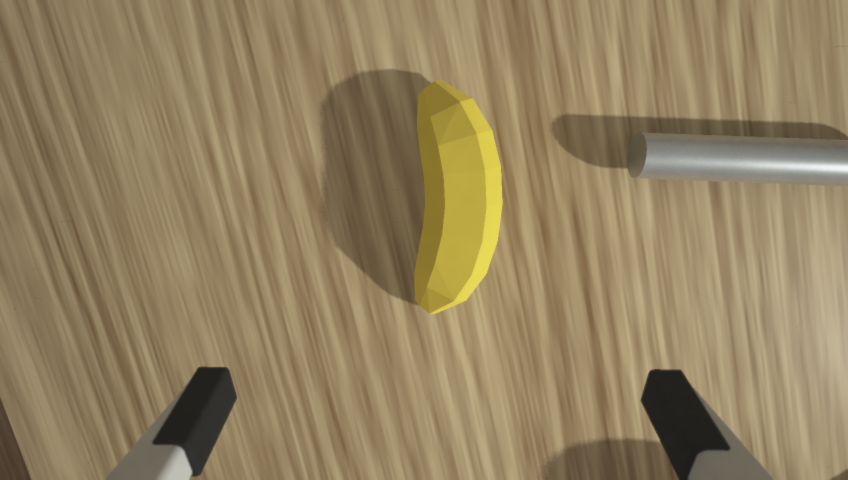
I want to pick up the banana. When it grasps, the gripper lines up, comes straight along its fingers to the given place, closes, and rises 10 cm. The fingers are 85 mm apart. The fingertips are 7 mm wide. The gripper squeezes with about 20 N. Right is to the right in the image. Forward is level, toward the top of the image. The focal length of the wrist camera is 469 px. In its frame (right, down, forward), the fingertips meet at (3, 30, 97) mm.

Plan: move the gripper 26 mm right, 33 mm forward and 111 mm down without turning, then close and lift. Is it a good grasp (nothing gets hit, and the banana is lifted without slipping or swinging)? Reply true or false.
true

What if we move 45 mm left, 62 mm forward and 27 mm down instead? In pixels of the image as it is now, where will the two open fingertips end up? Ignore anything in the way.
(86, 94) and (427, 91)

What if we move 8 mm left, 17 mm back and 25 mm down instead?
(248, 398) and (568, 401)

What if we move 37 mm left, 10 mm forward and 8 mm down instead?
(83, 322) and (461, 323)

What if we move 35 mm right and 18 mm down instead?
(405, 351) and (757, 352)
